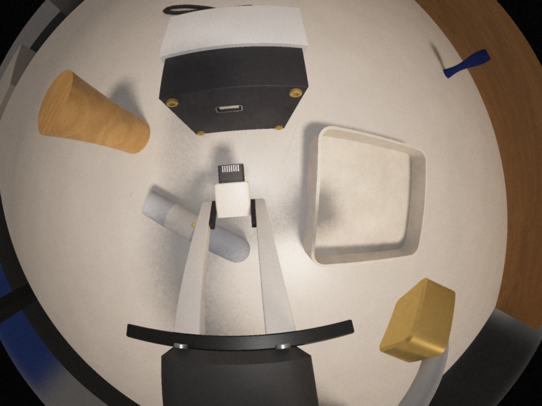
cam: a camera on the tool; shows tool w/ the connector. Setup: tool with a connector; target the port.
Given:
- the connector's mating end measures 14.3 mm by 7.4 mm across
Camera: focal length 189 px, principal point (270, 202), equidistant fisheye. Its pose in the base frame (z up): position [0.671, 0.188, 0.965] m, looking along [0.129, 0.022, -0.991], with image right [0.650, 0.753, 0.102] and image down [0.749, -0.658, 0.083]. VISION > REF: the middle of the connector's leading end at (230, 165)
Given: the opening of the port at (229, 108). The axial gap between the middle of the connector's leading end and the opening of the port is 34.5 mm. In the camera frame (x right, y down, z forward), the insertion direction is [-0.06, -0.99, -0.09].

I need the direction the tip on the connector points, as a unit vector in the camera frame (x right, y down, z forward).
[-0.07, -0.99, -0.09]
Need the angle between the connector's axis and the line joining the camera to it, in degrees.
82.8 degrees
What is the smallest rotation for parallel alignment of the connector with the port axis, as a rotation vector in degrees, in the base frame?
[0, 0, 0]
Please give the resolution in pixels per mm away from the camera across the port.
0.7
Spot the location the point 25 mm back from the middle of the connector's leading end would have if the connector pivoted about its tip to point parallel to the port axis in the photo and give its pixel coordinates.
(234, 209)
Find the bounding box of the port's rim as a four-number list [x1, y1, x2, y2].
[216, 105, 241, 112]
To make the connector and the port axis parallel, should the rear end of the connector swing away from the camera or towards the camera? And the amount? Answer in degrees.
away, 0.1 degrees
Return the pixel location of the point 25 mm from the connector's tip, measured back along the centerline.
(234, 209)
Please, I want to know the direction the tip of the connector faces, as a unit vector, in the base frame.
[-0.80, 0.60, 0.00]
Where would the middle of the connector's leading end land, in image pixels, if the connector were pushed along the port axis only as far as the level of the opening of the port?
(229, 108)
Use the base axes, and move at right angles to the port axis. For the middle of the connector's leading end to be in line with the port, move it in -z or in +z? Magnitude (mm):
-z, 0.1 mm
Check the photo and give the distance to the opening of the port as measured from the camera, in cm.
11.7 cm
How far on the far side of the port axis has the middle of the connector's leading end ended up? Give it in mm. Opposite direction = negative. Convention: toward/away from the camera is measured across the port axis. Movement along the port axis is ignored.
-0.1
